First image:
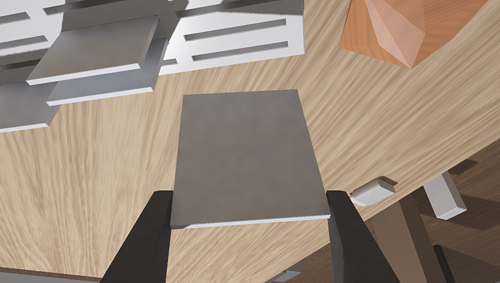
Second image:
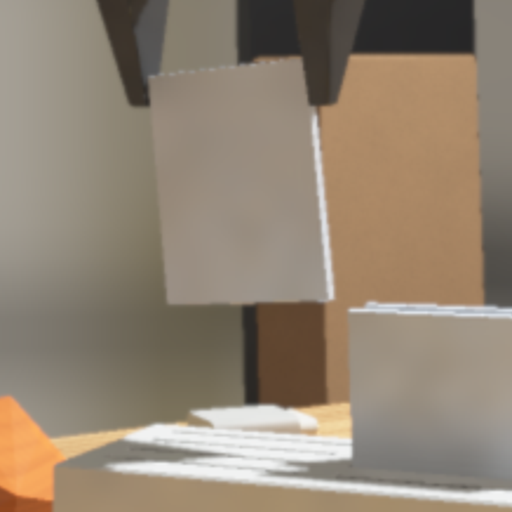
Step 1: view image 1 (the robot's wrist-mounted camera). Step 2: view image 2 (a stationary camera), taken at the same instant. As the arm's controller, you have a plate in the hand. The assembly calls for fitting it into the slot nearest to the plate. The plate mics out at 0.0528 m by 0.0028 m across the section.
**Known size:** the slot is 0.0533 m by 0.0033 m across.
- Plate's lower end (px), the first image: (240, 93)
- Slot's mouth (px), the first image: (239, 51)
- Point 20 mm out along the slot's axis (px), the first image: (238, 74)
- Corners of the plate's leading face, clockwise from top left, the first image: (183, 94), (297, 88), (296, 93), (184, 99)
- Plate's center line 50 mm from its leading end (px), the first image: (248, 185)
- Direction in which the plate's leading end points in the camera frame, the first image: [-0.08, -0.76, 0.65]
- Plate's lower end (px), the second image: (248, 302)
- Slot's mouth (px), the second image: (259, 437)
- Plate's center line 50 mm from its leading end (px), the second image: (231, 118)
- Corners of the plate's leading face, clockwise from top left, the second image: (167, 305), (173, 303), (334, 299), (328, 300)
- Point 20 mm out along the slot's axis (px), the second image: (257, 363)
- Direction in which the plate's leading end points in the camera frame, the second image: [0.08, 0.99, -0.12]
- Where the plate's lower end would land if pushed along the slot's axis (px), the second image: (251, 438)
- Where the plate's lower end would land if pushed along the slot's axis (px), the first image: (242, 49)
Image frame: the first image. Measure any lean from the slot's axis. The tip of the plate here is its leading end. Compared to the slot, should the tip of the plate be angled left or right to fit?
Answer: Right.
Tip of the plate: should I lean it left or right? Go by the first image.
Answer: Right.
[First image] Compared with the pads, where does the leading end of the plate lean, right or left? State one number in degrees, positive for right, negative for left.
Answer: -4
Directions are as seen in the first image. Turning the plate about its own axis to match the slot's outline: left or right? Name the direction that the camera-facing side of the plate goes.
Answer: Left
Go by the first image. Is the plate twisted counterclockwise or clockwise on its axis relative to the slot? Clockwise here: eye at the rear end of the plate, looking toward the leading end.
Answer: Clockwise
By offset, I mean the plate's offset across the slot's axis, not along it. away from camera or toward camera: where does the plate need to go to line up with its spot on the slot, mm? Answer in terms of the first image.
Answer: away from camera, 2 mm
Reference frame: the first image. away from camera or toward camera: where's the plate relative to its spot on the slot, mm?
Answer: toward camera, 2 mm
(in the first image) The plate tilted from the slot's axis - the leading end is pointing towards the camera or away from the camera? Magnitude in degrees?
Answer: Away, 1 deg
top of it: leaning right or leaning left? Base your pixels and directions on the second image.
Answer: left
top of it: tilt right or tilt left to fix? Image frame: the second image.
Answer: right
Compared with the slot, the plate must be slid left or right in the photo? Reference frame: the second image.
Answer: Right
